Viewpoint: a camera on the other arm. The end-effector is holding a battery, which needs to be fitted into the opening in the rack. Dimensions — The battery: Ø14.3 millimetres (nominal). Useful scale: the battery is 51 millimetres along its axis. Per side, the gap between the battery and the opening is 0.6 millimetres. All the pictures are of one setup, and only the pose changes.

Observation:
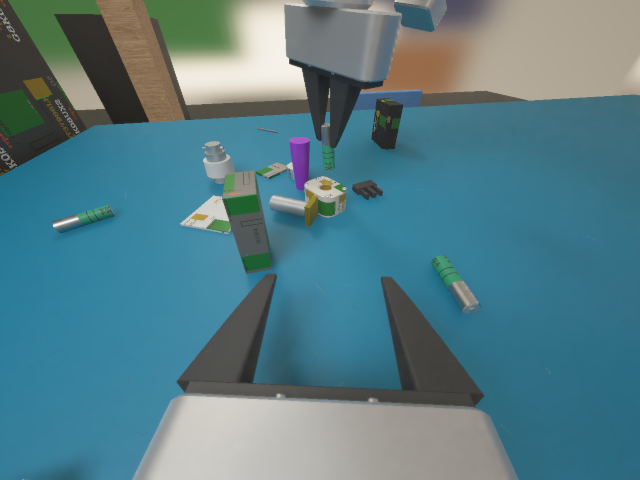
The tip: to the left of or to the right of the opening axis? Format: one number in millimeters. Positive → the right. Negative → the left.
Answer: 3.9

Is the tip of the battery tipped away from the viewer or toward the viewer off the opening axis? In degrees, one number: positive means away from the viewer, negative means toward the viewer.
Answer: -6
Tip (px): [329, 168]
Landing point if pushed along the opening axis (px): [328, 177]
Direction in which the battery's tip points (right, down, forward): [0.07, 0.83, 0.56]

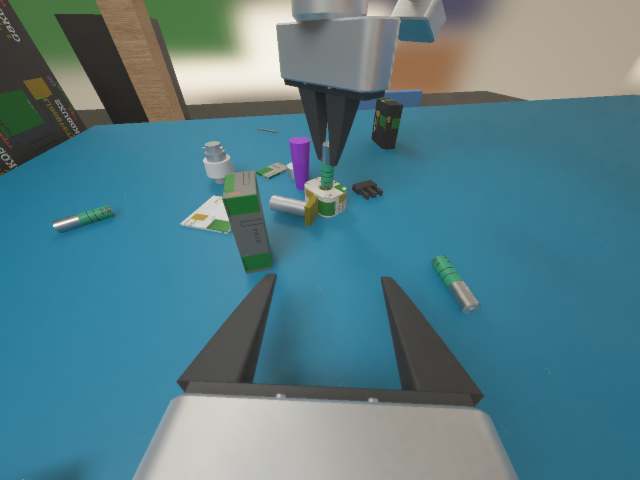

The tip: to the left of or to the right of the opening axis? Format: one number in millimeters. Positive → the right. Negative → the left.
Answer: 1.3

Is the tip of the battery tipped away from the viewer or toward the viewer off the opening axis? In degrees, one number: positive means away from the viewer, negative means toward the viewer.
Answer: -1
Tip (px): [326, 186]
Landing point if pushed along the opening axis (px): [326, 187]
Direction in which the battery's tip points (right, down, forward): [-0.03, 0.78, 0.63]

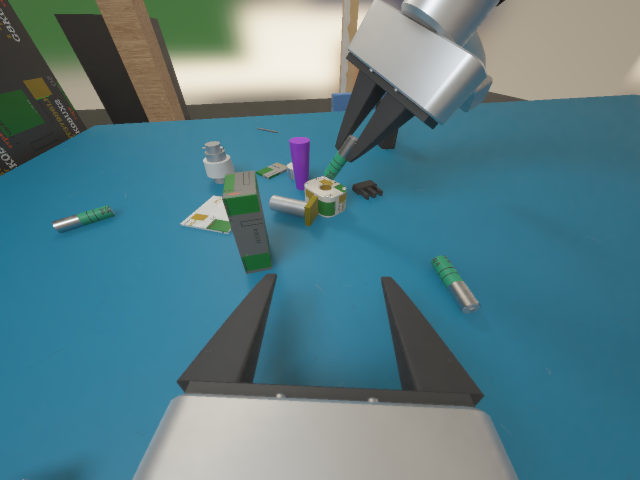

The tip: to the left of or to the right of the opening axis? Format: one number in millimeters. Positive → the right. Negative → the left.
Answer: 3.3
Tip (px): [328, 176]
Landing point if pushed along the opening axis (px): [328, 187]
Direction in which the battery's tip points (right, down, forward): [-0.52, 0.65, 0.55]

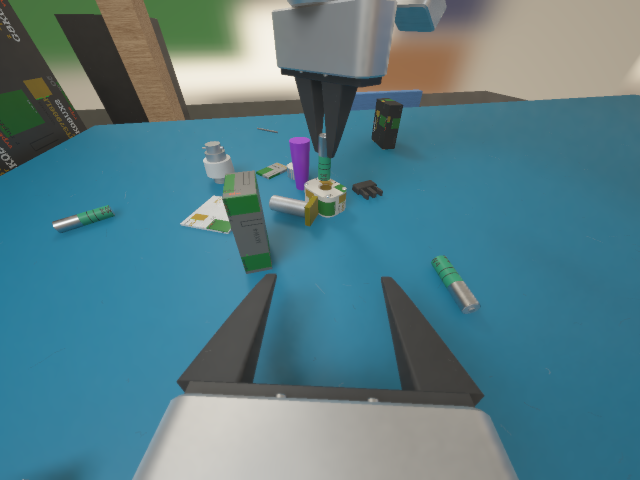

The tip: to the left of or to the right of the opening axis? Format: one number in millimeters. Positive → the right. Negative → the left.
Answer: -2.1

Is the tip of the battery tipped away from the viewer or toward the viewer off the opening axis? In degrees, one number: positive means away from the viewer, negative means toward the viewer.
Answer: 1
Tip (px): [324, 178]
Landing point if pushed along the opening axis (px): [324, 186]
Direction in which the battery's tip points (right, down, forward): [-0.02, 0.75, 0.66]

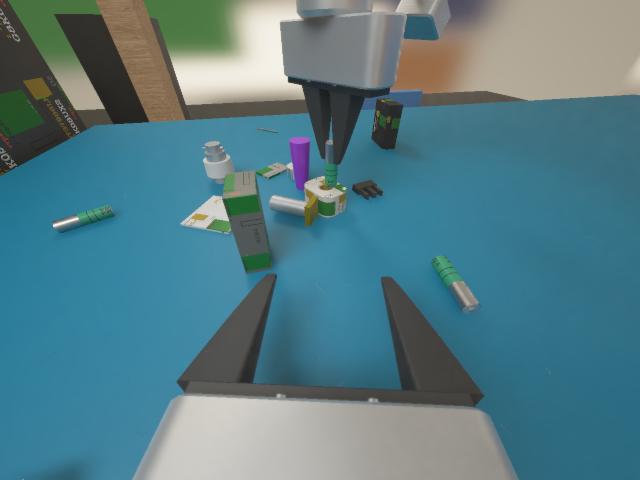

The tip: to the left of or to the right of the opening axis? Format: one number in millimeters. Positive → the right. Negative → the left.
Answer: 6.0

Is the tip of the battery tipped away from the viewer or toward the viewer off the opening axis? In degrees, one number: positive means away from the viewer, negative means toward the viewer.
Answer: -1
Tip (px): [330, 184]
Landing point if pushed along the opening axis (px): [330, 187]
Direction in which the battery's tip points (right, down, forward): [0.00, 0.78, 0.63]

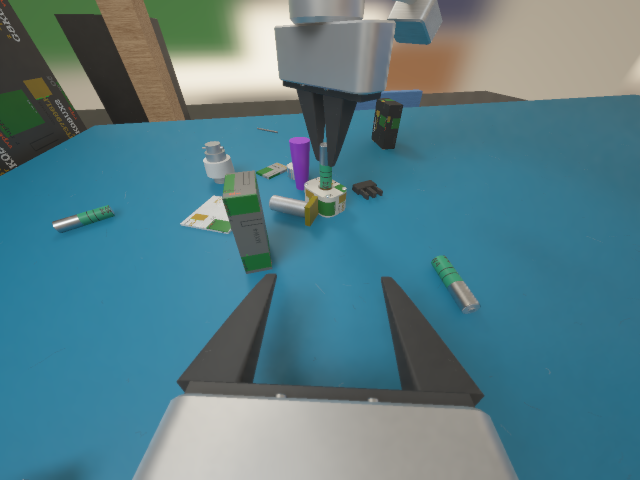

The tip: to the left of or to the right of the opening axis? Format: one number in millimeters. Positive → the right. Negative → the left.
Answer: 0.0

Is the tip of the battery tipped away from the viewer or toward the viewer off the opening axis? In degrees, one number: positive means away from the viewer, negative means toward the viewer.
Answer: 0
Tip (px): [325, 186]
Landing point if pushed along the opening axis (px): [325, 186]
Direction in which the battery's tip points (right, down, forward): [0.00, 0.77, 0.64]

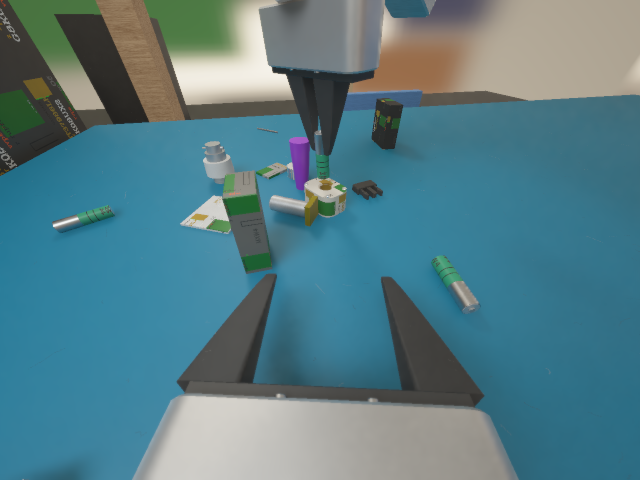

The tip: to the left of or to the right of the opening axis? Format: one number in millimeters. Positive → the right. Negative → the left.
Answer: -2.8

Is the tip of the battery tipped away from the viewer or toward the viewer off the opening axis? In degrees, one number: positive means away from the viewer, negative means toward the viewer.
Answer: 2
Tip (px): [323, 176]
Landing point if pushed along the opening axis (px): [323, 187]
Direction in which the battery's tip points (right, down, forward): [0.06, 0.75, 0.66]

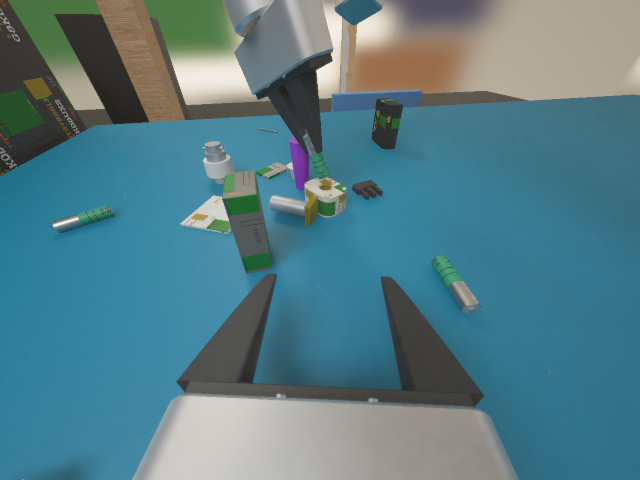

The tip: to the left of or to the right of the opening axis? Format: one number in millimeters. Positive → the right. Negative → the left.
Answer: -2.5

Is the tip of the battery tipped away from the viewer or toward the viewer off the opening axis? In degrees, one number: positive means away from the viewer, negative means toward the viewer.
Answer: -9
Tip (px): [323, 176]
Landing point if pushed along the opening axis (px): [323, 185]
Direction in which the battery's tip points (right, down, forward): [0.34, 0.81, 0.48]
